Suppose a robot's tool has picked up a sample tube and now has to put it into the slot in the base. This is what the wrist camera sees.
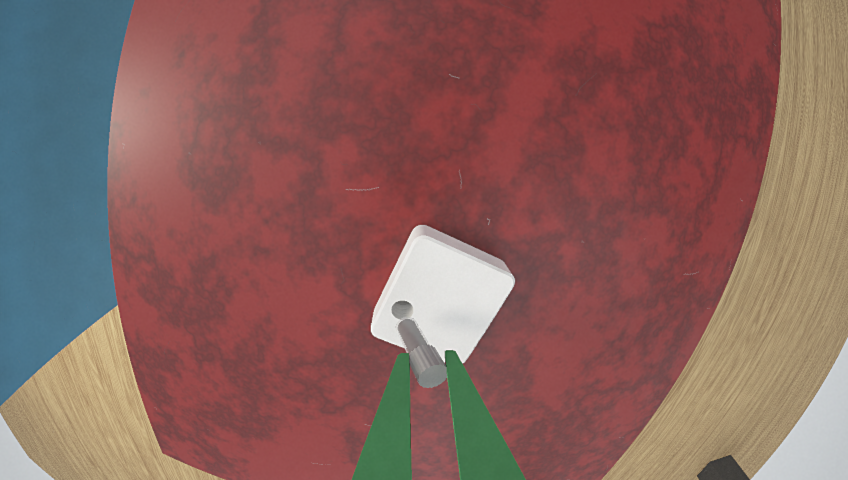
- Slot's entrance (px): (402, 310)
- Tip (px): (405, 325)
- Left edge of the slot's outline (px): (391, 309)
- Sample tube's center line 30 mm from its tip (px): (426, 363)
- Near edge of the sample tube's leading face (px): (406, 316)
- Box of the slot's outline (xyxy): [391, 300, 413, 319]
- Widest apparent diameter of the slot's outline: 22 px
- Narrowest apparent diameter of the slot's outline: 19 px
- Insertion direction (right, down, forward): [-0.04, -0.31, 0.95]
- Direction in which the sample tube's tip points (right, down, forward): [-0.35, -0.38, 0.85]
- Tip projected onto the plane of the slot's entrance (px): (405, 312)
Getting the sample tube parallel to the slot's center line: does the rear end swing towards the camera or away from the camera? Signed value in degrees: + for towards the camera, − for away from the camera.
5
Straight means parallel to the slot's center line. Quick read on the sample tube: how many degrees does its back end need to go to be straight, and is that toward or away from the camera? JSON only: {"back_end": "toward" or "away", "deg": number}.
{"back_end": "toward", "deg": 5}
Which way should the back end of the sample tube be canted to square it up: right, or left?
It should be canted left.
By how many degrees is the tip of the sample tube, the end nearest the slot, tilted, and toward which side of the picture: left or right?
19° to the left
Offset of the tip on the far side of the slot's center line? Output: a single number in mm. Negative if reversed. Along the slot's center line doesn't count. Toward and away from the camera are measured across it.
1
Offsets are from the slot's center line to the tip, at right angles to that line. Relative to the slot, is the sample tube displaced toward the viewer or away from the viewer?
Away from the viewer
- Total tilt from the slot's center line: 19 degrees
